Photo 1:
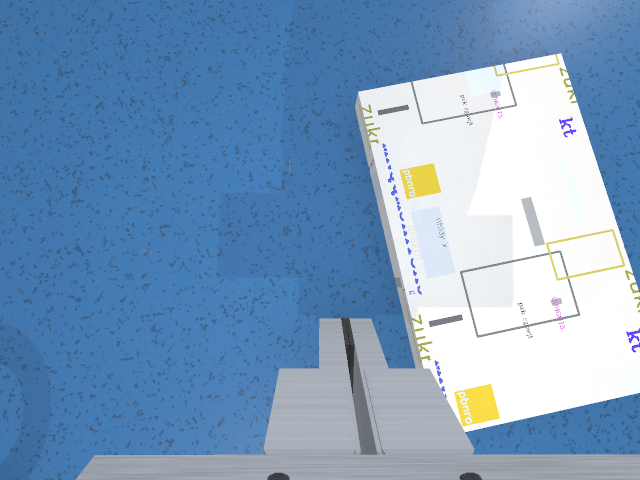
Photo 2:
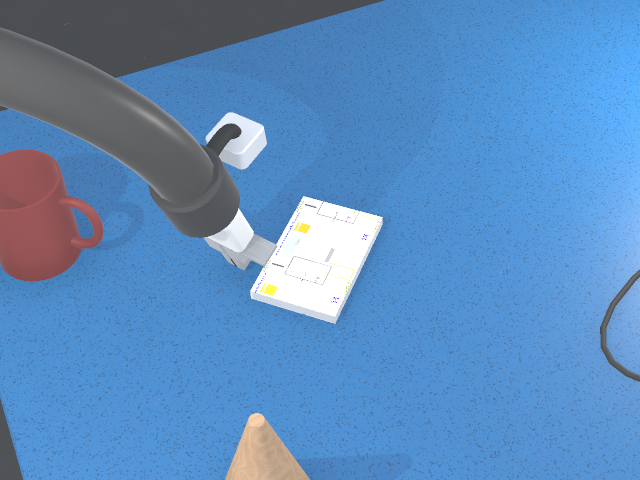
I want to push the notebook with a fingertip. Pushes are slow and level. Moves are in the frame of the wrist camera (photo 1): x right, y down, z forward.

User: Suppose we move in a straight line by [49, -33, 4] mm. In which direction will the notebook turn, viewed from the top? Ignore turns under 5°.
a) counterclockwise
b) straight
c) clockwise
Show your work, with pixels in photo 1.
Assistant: The push goes from [344, 341] to [467, 255].
In photo 1, it goes mostly right.
The center of mass is at [496, 232].
The push's line passes through the center of mass.
Pushing right, through the center of mass, slides it with almost no turn.
Answer: b

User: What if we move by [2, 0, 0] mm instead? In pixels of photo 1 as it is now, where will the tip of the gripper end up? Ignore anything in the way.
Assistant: [348, 341]

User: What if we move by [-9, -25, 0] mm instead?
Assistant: [321, 276]
